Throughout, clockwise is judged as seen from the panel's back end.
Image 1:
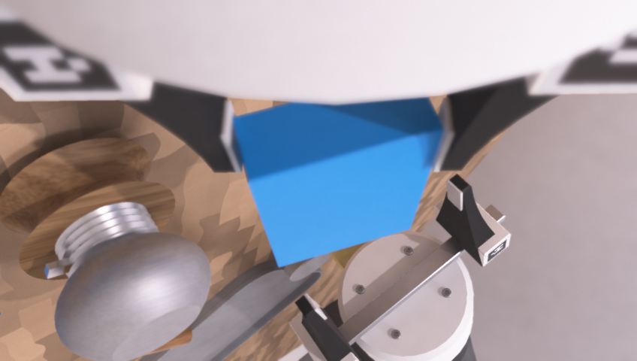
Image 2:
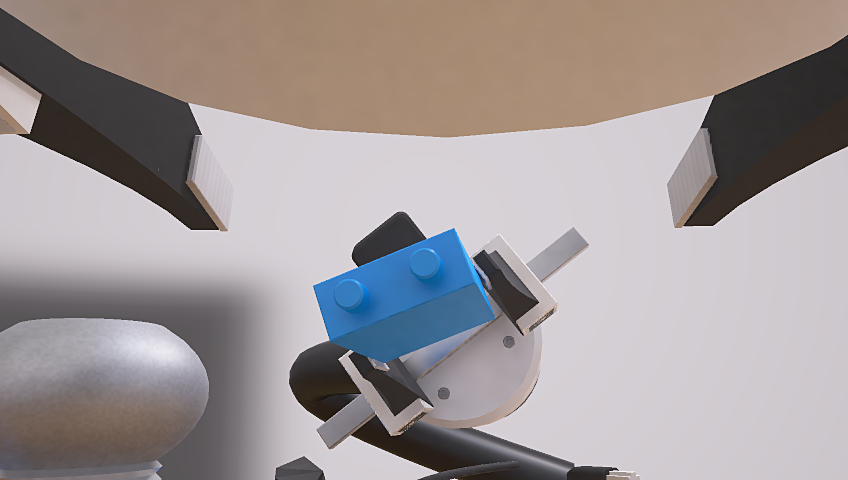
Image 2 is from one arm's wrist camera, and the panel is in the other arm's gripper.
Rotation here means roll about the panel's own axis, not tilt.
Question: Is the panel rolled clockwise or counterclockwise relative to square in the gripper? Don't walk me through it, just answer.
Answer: counterclockwise
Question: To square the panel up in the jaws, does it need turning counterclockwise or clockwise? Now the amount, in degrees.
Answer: clockwise, 16.7°
